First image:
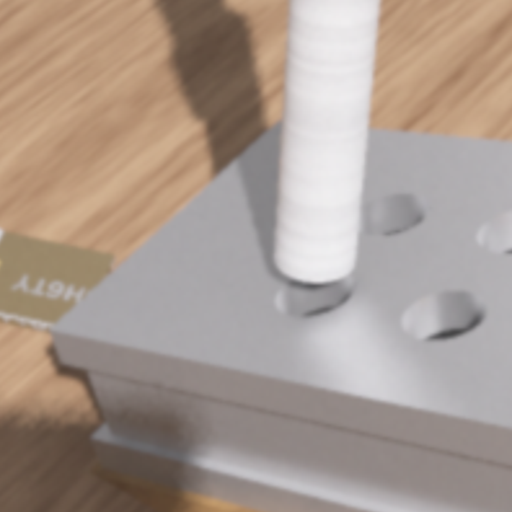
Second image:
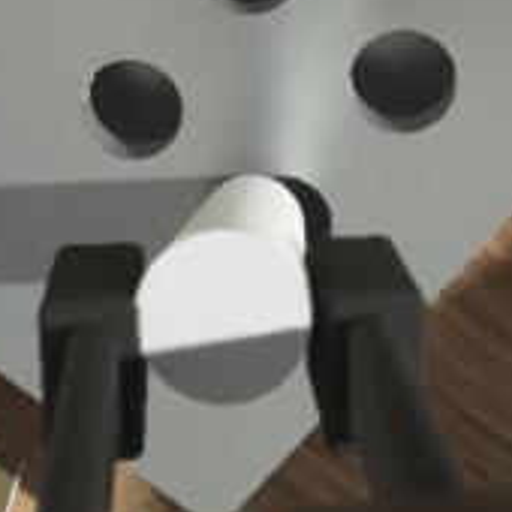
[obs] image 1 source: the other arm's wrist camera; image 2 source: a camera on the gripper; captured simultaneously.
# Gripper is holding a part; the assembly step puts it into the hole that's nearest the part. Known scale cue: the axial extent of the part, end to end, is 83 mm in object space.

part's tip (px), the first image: (314, 259)
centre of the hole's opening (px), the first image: (315, 293)
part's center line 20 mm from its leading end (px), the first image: (322, 149)
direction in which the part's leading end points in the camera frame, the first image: [-0.02, 0.73, 0.68]
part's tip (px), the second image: (251, 227)
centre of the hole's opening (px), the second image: (280, 224)
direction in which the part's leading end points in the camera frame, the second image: [0.09, -0.07, 0.99]
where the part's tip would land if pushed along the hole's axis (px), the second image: (253, 215)
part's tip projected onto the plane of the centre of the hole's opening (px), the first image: (319, 280)
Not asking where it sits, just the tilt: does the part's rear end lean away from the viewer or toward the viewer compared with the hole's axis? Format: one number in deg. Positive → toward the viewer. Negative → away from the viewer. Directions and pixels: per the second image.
15.8
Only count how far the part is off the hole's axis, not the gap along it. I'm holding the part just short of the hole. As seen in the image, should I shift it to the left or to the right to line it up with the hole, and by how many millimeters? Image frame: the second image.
To the right, 3.7 mm
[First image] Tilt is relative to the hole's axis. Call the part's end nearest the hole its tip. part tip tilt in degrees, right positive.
-15.4
